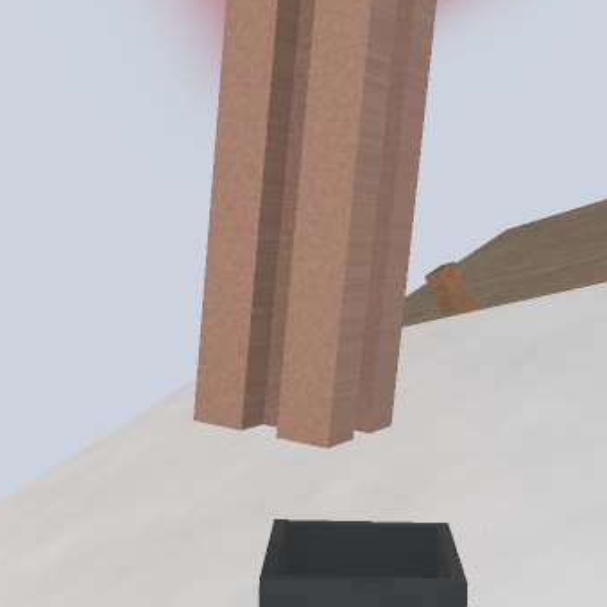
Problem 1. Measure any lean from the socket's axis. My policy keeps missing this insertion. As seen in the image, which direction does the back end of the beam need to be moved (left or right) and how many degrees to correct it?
Left, 4.4 degrees
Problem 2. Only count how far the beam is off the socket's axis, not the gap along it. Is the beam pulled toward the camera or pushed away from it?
pushed
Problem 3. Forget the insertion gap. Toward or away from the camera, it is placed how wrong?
Too far away from the camera
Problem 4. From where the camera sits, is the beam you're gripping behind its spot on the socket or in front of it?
Behind
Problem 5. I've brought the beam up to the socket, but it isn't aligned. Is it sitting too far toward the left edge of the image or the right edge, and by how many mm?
The left edge, 7.0 mm
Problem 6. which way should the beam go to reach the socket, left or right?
right
